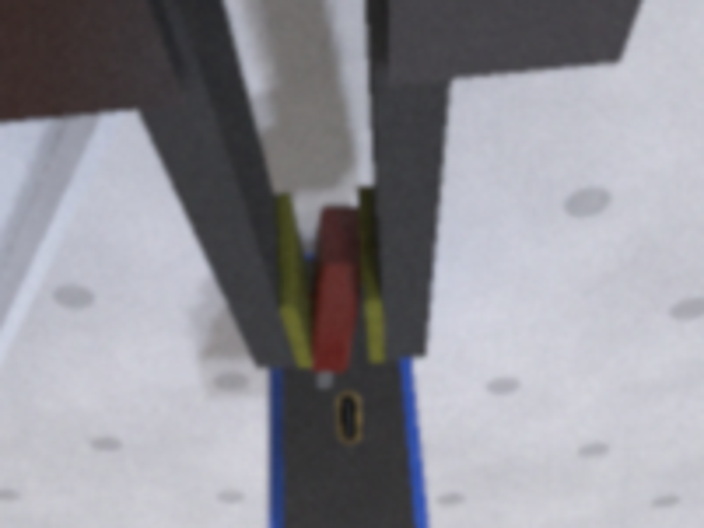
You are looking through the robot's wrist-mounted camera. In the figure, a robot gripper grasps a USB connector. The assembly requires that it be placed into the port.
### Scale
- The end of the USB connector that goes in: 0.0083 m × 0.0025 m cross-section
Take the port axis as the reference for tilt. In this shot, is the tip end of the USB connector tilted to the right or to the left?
It's tilted to the left.
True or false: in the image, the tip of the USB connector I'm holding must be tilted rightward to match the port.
True
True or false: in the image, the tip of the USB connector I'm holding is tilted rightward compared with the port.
False
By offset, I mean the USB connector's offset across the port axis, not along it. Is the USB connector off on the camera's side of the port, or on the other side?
the other side
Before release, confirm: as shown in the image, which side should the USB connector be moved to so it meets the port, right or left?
Right
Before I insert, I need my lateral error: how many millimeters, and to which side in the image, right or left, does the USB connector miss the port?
4 mm, left
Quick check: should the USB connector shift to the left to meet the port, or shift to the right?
It should shift to the right.
